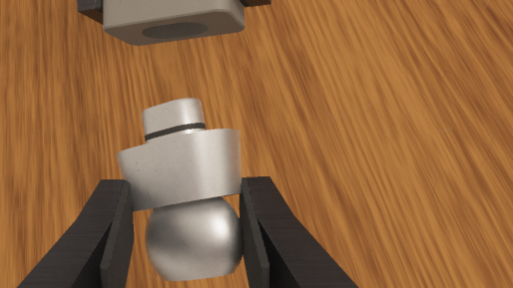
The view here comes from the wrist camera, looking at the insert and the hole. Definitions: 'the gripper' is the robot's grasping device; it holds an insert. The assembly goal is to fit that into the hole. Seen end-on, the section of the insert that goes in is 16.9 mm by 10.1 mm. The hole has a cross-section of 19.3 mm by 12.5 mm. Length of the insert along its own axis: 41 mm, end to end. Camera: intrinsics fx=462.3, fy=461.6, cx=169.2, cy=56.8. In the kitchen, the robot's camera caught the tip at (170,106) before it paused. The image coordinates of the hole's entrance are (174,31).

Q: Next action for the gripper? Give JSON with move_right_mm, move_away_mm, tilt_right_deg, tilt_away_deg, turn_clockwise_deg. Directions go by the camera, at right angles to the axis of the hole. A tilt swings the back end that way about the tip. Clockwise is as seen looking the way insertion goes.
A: {"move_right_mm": 1.5, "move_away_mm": 2.9, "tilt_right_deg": -8, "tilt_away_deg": 5, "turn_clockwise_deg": 9}

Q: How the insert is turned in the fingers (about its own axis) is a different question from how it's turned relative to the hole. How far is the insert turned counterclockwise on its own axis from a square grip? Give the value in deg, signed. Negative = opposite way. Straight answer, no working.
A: 30
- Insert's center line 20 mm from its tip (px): (183,184)
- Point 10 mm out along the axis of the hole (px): (175,65)
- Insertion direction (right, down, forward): [-0.02, -0.97, 0.25]
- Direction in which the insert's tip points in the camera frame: [-0.16, -0.93, 0.32]
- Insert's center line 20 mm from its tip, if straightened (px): (171,185)
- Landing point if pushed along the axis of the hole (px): (169,27)
